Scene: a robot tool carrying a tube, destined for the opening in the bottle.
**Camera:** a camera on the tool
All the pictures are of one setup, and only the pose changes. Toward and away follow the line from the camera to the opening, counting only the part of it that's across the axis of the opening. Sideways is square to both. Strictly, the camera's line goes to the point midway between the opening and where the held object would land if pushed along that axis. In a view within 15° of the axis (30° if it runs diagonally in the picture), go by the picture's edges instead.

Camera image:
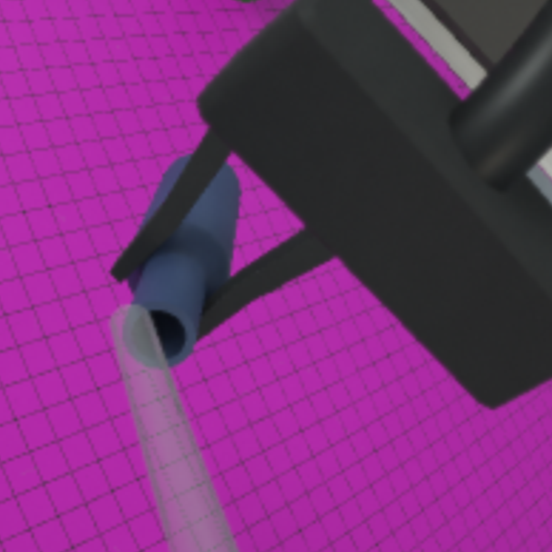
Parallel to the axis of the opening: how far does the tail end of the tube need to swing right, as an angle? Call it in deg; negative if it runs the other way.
-14
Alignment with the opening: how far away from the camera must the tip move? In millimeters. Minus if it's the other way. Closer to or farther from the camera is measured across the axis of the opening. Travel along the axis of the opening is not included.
6
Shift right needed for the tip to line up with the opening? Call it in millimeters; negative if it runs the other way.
6
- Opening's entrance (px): (158, 335)

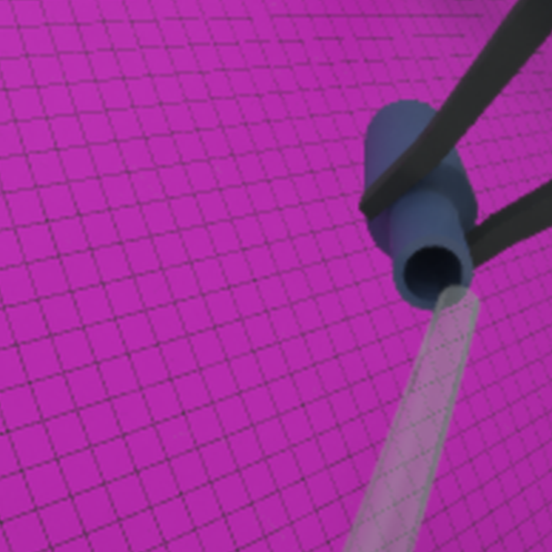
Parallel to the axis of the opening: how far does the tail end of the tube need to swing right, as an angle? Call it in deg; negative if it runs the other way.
12
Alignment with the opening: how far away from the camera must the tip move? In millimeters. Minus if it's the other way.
-7
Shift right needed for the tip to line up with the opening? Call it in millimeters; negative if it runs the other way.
-4
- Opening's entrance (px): (433, 273)

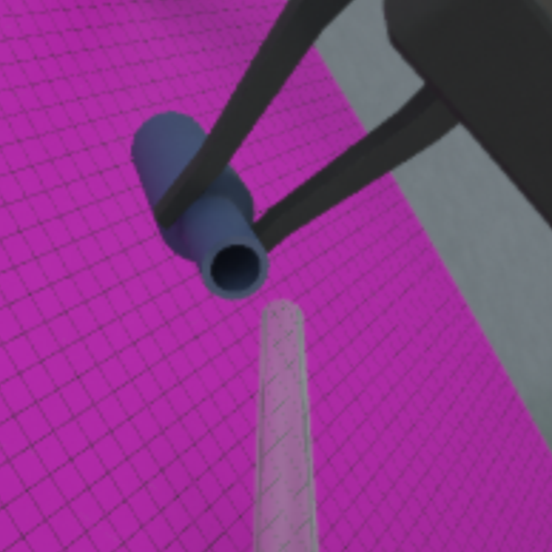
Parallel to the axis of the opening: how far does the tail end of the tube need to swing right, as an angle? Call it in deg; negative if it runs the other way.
12
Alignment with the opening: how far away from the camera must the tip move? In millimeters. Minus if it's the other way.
-2
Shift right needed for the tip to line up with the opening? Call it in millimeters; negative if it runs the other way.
-3
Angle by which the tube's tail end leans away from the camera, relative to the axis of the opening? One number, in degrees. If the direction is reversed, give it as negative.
-8
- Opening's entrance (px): (235, 268)

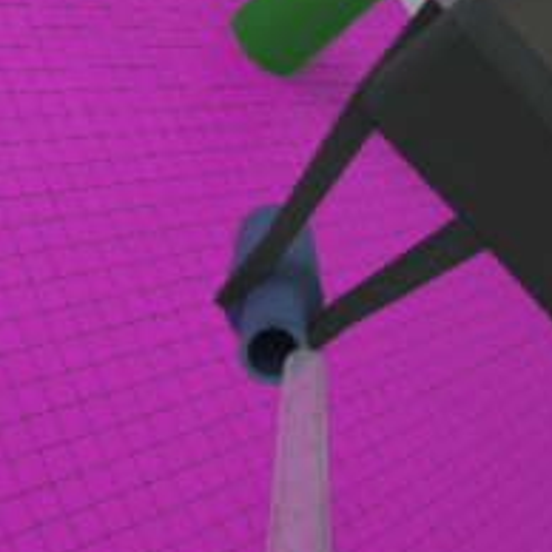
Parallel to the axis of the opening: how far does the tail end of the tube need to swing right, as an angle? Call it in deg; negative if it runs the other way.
2
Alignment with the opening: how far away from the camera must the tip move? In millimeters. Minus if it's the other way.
3
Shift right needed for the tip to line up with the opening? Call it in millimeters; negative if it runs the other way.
-7
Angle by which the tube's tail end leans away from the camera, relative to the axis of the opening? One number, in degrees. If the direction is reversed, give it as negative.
0
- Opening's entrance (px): (273, 352)

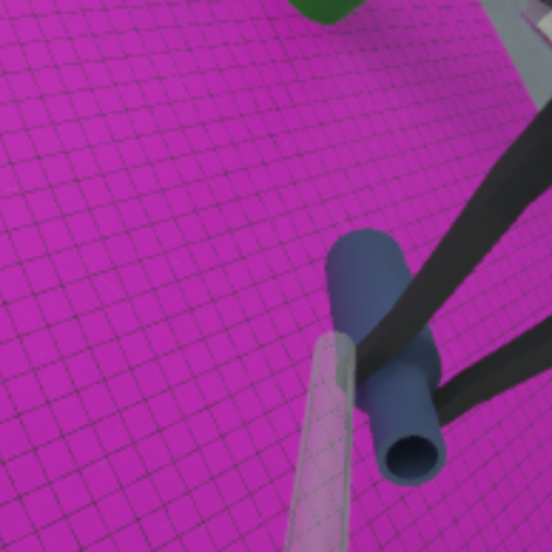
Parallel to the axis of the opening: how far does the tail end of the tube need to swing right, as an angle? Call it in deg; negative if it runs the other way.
4
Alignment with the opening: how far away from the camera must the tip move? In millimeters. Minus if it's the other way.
32
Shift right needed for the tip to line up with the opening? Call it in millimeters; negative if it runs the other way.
12
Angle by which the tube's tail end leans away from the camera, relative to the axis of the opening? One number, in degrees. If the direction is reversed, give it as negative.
-7
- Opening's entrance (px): (411, 457)

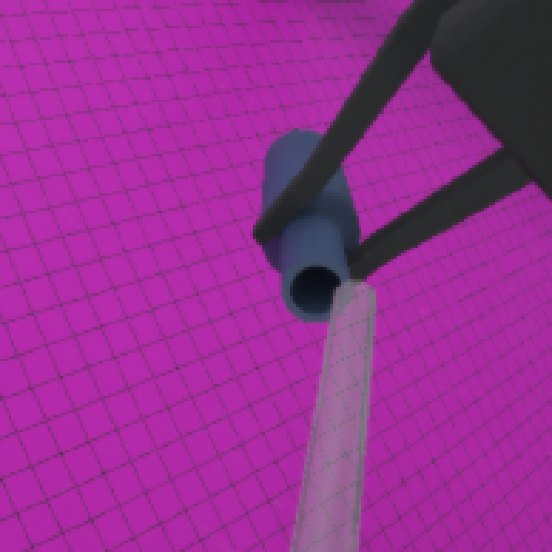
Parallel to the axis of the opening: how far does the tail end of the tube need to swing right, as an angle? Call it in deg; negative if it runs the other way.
8
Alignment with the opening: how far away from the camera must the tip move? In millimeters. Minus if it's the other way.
6
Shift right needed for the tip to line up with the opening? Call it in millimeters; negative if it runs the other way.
-8
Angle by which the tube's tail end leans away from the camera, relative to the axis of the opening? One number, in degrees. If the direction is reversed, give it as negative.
1
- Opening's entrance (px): (316, 290)

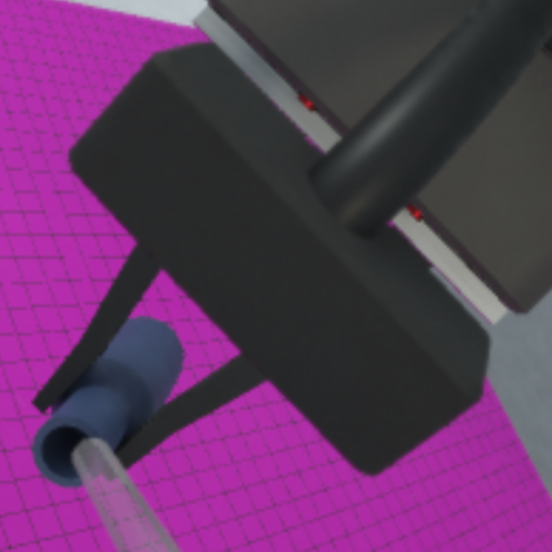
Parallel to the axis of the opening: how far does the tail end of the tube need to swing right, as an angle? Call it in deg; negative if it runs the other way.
-20
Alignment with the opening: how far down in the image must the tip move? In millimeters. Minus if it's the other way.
0
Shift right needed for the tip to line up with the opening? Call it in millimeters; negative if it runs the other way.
-6
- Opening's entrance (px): (68, 452)

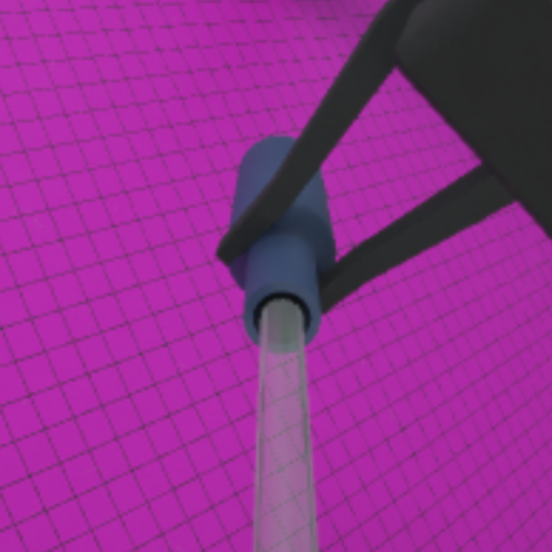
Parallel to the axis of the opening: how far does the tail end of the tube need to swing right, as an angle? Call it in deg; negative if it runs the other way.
0
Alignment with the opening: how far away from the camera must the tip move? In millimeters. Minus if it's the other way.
0
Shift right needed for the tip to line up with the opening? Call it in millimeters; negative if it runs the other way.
0
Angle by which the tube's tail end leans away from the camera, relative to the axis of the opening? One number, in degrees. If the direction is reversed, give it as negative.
0
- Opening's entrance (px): (281, 318)
